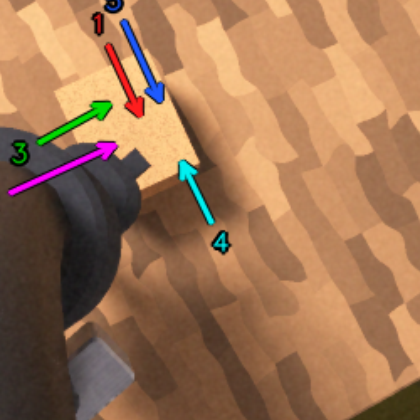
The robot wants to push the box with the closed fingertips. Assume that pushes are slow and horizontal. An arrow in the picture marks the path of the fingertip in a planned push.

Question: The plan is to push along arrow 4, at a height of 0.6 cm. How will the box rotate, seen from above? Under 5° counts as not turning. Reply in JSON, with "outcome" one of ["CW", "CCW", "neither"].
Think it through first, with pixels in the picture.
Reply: The push goes from [211, 222] to [182, 163].
In the picture, it goes mostly up.
The center of mass is at [131, 136]. Projected to the push's height, it's at [134, 142].
The push's line passes right of the center of mass.
Pushing up, right of the center of mass, turns it counterclockwise.
Answer: {"outcome": "CCW"}
